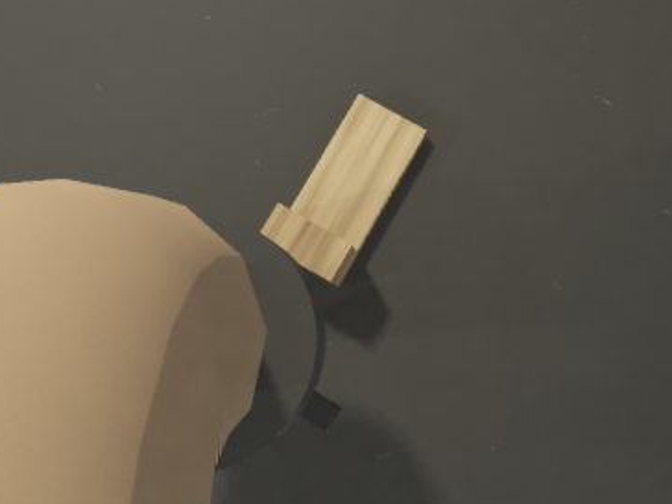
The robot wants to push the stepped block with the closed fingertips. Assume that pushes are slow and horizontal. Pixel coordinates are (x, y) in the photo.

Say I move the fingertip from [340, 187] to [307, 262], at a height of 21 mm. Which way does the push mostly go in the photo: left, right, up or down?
down

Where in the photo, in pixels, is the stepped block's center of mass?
[333, 211]

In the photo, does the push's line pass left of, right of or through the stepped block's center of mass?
Through it

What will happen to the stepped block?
It slides along with almost no turn.
